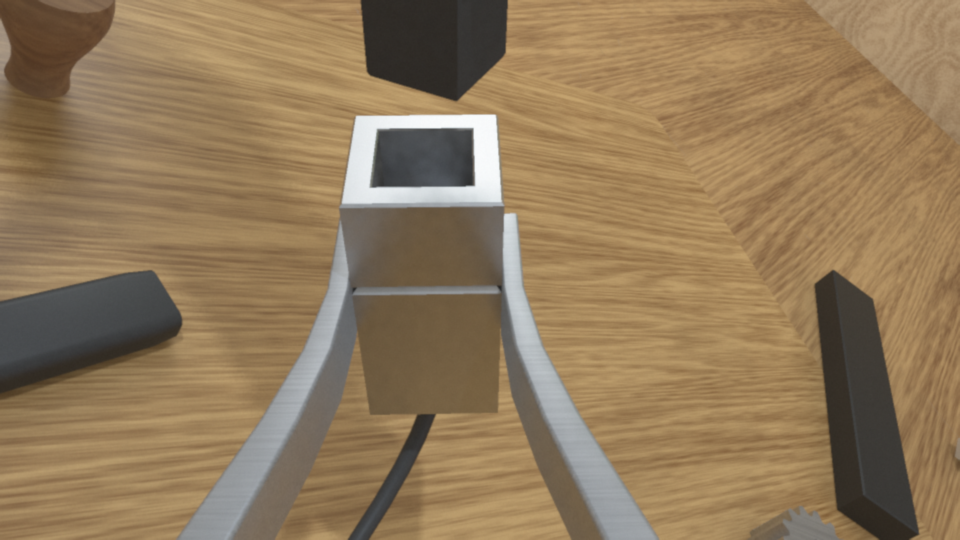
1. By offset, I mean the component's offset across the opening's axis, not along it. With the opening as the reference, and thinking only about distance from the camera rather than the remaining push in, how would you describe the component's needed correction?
Closer to the camera
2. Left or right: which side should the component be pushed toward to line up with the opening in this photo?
left
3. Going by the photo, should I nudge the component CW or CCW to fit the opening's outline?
Nudge it 29.0° CCW.
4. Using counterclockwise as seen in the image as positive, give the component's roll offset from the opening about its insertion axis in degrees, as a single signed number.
-29.0
